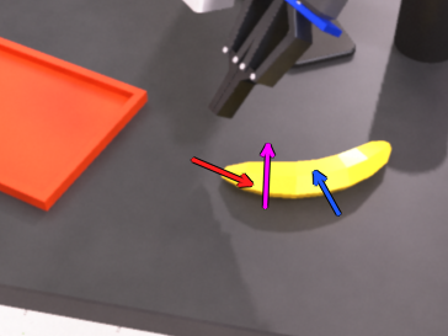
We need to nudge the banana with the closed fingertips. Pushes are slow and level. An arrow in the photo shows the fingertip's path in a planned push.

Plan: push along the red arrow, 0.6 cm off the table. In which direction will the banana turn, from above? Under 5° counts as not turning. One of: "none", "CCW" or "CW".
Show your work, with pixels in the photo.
The push goes from [193, 159] to [250, 184].
In the photo, it goes mostly right.
The center of mass is at [315, 172]. Projected to the push's height, it's at [315, 177].
The push's line passes below the center of mass.
Pushing right, below the center of mass, turns it counterclockwise.
Answer: CCW
